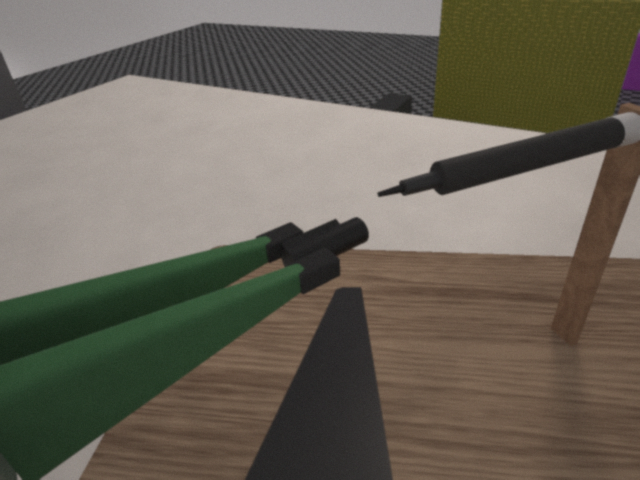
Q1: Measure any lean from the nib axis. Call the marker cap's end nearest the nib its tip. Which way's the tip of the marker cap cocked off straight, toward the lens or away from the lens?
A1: Away
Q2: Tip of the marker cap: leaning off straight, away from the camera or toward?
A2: Away
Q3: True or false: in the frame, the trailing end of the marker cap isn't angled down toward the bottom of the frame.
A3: False
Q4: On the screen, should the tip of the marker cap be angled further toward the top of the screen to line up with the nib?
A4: No
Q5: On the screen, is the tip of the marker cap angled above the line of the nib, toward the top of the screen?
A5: Yes
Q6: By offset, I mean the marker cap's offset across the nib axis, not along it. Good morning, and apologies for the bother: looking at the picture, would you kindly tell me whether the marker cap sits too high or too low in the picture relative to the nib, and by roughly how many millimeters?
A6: Too low, by 9.9 mm
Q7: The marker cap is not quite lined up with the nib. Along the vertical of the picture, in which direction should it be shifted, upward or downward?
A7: Upward
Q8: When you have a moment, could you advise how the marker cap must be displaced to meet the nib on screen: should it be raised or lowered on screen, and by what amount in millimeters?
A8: Raised, 9.9 mm
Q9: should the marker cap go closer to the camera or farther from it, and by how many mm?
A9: closer to the camera, 2.9 mm
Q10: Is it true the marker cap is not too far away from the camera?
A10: No
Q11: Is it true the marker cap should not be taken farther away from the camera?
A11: Yes
